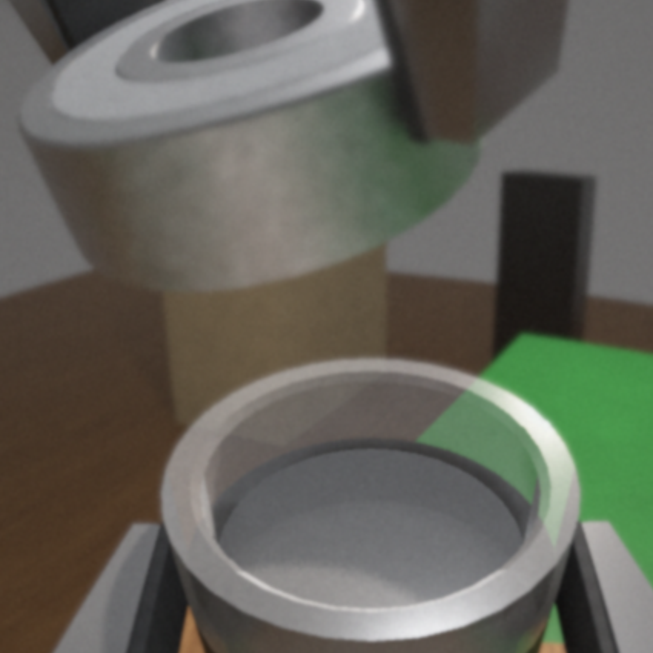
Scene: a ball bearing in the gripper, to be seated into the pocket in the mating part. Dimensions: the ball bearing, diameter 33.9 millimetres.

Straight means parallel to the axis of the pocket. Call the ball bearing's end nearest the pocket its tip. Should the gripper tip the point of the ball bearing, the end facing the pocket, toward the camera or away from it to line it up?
Toward the camera

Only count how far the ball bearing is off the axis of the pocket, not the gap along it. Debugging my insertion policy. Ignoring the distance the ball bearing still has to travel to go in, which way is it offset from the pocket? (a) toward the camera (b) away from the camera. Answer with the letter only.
b

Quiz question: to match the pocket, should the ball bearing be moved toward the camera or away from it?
Toward it

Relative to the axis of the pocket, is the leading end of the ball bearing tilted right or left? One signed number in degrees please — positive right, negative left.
10

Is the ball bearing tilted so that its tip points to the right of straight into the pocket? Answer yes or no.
yes

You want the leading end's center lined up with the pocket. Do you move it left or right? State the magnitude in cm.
Right, 0.8 cm

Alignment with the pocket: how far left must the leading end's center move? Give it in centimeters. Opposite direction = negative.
-0.8

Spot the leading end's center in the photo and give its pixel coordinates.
(270, 153)

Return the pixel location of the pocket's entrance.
(370, 467)

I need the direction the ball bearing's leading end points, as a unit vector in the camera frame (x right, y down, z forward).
[0.12, 0.60, 0.79]

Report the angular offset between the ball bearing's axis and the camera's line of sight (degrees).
63°

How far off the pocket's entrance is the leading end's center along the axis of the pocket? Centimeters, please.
3.1 cm

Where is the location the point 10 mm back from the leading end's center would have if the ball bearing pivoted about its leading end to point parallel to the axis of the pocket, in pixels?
(265, 31)

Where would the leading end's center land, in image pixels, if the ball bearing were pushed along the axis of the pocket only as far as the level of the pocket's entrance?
(291, 452)

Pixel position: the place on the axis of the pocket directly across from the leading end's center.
(371, 158)
